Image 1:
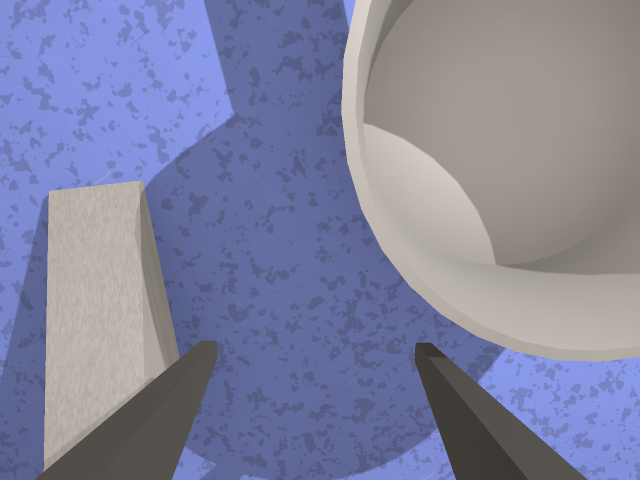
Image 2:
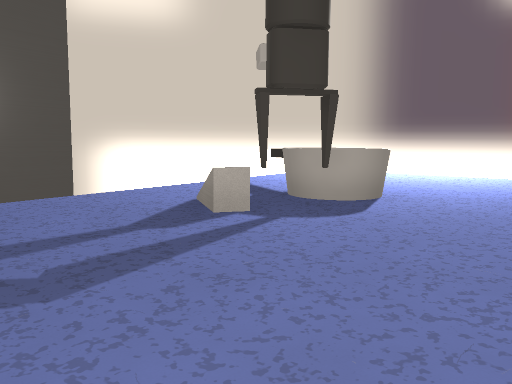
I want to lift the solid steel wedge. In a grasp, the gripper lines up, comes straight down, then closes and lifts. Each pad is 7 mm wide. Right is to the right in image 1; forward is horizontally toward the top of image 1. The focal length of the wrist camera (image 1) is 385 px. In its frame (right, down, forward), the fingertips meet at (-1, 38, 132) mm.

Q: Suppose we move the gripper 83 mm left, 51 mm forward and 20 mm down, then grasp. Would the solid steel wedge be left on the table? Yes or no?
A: Yes

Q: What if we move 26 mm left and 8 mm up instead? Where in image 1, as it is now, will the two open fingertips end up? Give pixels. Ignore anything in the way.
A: (128, 361) and (339, 363)

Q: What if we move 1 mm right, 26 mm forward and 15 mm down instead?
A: (226, 265) and (411, 267)

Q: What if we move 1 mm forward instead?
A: (216, 346) and (415, 348)

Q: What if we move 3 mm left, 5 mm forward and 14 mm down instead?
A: (217, 318) and (398, 319)

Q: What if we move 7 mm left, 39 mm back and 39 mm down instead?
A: (229, 385) and (375, 386)

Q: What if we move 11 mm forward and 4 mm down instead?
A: (218, 314) and (413, 316)
